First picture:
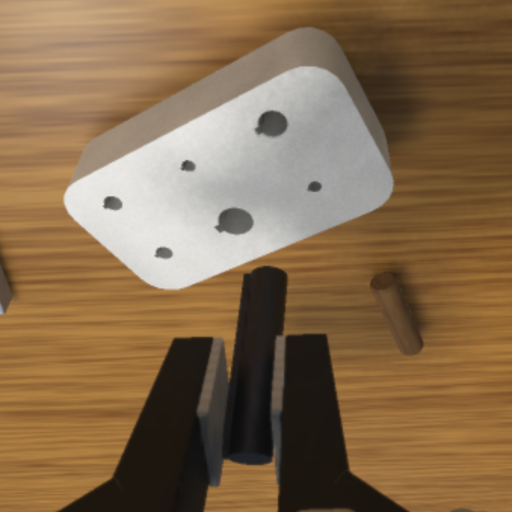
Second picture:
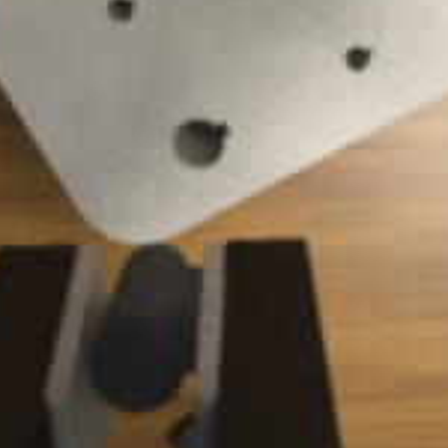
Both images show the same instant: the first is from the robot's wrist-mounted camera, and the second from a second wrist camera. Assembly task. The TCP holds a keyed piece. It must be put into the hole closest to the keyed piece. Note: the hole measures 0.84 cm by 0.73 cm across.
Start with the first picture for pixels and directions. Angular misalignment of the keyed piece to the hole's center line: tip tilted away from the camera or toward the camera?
toward
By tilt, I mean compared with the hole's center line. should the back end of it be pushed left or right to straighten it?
right
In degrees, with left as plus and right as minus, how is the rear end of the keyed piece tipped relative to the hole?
+3°
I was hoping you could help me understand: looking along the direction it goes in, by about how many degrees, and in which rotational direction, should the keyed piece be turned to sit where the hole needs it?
27° counterclockwise
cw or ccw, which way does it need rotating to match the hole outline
ccw
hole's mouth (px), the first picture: (272, 124)
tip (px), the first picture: (269, 276)
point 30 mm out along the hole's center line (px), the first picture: (268, 202)
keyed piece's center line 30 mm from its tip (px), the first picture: (252, 432)
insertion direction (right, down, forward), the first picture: [-0.03, -0.74, 0.67]
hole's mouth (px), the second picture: (198, 144)
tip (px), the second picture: (156, 277)
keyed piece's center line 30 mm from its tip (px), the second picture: (140, 350)
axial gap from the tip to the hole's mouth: 52.1 mm
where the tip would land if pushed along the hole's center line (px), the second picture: (192, 145)
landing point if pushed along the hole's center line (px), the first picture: (276, 123)
